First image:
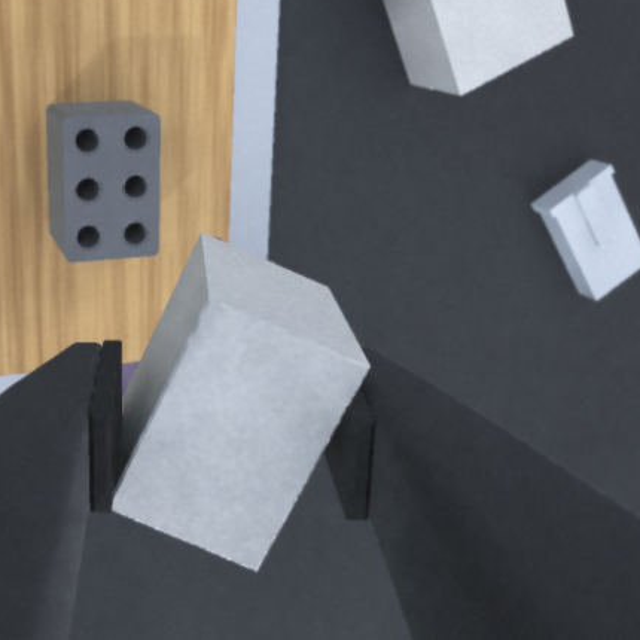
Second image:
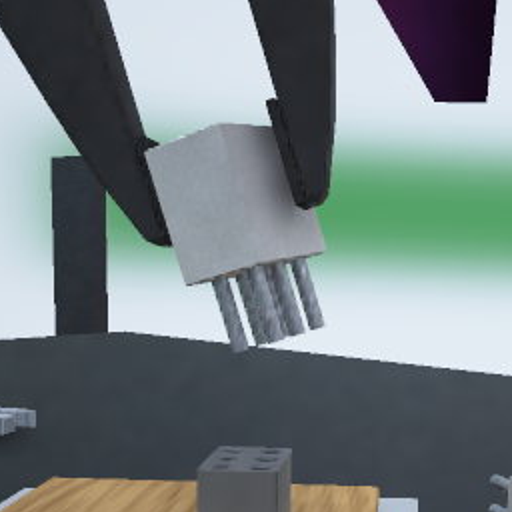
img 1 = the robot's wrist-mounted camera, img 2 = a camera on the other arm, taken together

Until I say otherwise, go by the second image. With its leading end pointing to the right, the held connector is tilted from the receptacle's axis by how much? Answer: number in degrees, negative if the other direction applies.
+17
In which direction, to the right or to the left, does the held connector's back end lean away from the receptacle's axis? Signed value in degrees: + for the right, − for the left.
-17
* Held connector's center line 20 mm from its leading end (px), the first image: (223, 363)
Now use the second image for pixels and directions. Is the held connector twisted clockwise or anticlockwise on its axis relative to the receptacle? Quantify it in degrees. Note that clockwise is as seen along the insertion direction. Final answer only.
24° clockwise
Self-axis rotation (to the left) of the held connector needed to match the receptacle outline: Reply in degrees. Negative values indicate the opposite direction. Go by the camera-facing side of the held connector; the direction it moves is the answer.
-24
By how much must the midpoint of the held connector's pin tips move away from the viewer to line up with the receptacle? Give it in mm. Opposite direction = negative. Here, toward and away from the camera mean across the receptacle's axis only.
+12.8
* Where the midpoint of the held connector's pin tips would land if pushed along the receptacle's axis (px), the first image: (161, 253)
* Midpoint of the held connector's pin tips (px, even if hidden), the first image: (216, 308)
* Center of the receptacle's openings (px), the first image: (112, 188)
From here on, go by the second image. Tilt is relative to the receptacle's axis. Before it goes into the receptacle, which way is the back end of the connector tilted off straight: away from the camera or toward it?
The back end is tilted 5° away from the camera.
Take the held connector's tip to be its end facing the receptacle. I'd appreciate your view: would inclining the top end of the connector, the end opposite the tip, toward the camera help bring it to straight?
Yes
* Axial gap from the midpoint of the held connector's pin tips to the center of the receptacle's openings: 26.5 mm
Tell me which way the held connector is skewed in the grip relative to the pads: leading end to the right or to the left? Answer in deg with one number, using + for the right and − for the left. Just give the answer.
0
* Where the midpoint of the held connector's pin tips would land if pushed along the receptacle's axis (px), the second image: (279, 472)
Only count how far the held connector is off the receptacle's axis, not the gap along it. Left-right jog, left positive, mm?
6.6 mm
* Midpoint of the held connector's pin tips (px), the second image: (280, 339)
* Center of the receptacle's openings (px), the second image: (246, 458)
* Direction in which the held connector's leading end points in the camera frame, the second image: [0.27, 0.95, 0.13]
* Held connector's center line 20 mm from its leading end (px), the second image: (250, 239)
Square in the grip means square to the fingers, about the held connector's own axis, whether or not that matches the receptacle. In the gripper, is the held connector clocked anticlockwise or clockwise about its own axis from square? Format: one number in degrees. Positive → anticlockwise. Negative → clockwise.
-24
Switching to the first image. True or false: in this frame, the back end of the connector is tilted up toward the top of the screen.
True
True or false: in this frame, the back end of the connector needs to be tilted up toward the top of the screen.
False
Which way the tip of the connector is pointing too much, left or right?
It points too much to the right.
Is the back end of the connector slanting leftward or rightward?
It slants leftward.
